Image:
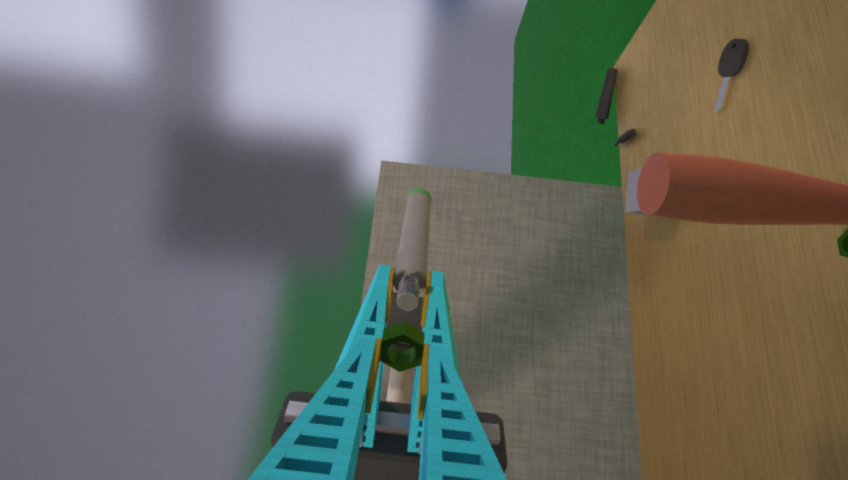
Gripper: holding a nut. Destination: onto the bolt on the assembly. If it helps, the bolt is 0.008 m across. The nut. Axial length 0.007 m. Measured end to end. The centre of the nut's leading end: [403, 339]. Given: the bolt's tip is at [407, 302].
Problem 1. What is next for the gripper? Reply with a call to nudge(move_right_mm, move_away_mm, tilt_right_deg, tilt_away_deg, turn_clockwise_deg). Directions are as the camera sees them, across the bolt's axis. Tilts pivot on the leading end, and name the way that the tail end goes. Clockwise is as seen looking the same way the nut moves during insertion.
nudge(0.0, 0.3, 0, 0, 0)
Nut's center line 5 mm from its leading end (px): [401, 349]
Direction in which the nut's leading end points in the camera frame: [0.04, -0.44, 0.90]
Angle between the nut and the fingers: 0.2°
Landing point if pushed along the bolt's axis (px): [407, 301]
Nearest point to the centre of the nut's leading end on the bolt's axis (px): [403, 339]
